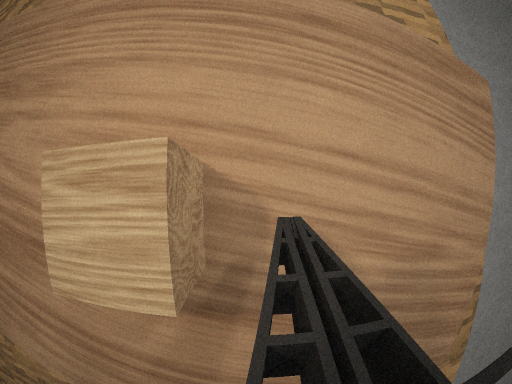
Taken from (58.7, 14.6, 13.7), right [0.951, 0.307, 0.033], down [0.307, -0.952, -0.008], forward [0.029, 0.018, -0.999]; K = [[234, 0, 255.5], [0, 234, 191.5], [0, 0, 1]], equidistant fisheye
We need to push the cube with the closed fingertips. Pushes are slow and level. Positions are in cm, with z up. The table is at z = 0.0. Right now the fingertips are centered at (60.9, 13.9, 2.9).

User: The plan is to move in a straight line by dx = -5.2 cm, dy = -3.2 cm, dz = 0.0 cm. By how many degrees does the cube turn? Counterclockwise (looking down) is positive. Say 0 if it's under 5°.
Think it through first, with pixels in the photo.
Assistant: The push goes from (288, 222) to (166, 250).
In the photo, it goes mostly left.
The center of mass is at (130, 220).
The push's line passes below the center of mass.
Pushing left, below the center of mass, turns it clockwise.
Answer: -27
